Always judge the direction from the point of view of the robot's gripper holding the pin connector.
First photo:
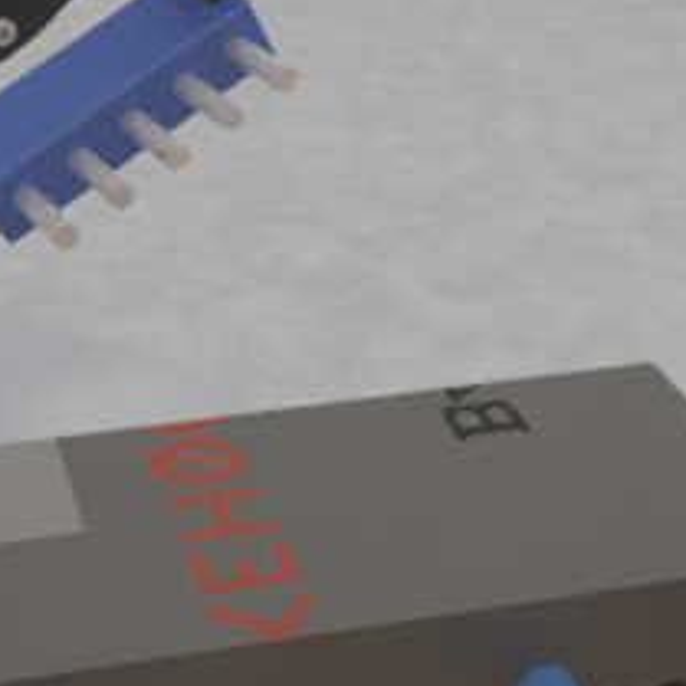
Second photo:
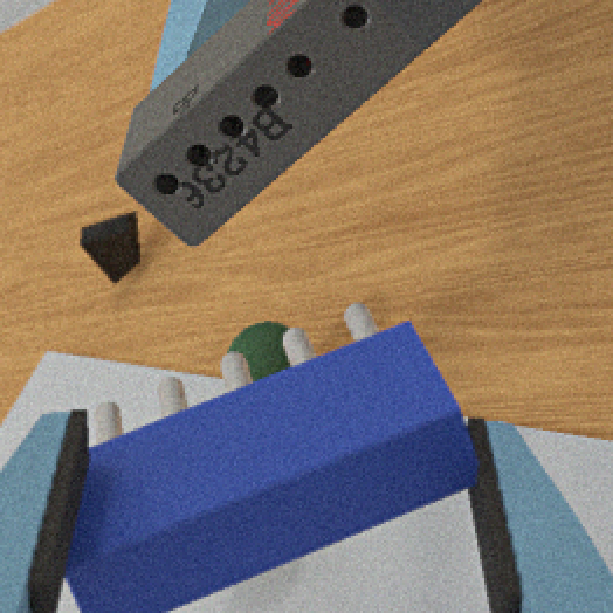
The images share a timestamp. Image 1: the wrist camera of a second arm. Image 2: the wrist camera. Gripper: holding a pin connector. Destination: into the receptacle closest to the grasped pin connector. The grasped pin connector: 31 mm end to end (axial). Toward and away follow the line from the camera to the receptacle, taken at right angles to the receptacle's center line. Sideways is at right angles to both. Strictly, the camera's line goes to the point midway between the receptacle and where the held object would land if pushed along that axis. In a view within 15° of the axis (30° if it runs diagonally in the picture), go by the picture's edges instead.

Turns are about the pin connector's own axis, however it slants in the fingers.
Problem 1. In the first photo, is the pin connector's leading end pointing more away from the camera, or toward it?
Toward

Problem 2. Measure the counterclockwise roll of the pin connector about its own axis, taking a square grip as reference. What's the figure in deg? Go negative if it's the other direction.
19

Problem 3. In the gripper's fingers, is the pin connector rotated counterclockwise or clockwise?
Counterclockwise
